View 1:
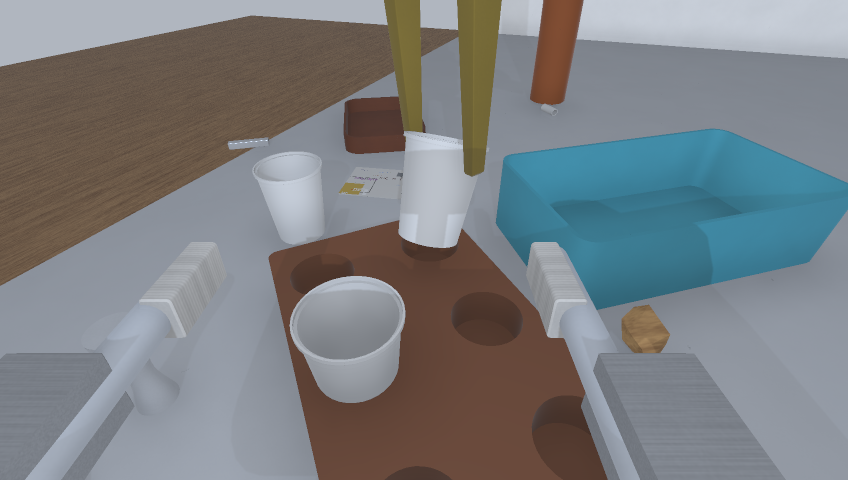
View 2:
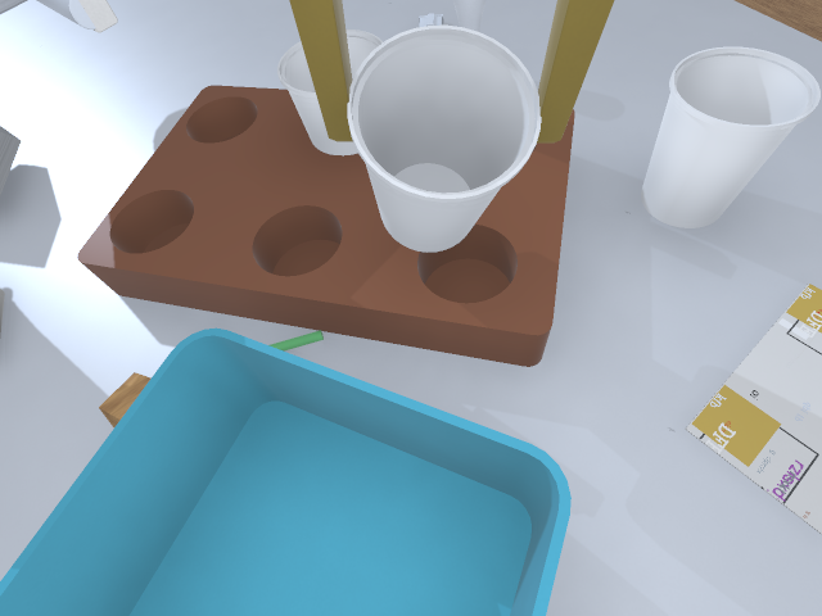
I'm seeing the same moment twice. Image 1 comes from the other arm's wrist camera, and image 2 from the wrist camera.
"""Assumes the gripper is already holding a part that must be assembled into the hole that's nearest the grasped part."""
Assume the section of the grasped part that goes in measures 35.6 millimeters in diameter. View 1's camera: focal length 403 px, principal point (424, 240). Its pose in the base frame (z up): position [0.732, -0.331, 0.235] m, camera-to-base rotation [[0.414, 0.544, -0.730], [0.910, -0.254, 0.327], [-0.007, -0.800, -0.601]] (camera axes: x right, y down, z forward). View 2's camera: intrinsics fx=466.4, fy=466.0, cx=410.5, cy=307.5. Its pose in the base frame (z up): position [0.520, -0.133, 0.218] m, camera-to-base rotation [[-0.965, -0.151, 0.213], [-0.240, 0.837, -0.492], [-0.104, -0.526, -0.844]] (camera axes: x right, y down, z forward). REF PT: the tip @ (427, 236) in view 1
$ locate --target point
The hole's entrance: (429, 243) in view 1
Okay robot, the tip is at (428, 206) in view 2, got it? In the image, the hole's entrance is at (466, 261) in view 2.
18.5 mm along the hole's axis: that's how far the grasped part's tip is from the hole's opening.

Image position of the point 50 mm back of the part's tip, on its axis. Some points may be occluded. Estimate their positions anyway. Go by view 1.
(444, 153)
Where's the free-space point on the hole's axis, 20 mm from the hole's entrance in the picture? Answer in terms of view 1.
(429, 217)
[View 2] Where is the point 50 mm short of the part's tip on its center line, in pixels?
(441, 126)
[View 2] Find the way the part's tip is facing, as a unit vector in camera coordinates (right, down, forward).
[-0.04, 0.20, 0.98]
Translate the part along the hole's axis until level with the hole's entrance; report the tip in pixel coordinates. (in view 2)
(431, 239)
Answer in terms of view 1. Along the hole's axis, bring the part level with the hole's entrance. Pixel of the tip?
(427, 260)
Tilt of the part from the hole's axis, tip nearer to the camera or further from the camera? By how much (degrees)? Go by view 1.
nearer, 19°
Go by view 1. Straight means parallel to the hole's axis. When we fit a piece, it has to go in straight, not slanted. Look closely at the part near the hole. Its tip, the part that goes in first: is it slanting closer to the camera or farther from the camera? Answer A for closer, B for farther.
A
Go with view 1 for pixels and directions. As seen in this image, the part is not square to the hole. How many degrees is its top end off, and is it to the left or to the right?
11 degrees, to the right
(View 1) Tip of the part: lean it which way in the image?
Right
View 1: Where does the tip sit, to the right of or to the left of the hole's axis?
left
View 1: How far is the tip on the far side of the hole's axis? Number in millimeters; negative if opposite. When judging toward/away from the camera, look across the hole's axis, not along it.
-18.0
